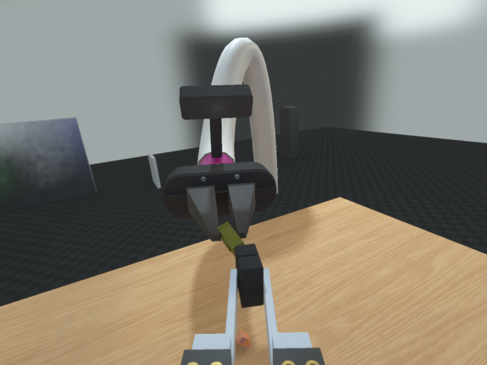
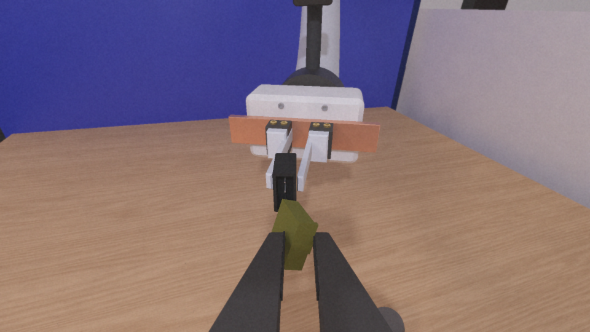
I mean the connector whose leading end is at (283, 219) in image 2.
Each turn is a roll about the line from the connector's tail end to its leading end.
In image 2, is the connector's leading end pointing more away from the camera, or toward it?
Away
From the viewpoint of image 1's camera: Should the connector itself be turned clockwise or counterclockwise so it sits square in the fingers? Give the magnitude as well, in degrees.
Clockwise, 19°
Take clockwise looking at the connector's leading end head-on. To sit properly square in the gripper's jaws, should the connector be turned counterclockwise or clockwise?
Clockwise
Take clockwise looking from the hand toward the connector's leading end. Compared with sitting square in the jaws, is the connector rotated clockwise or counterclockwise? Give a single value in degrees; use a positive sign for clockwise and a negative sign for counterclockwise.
19
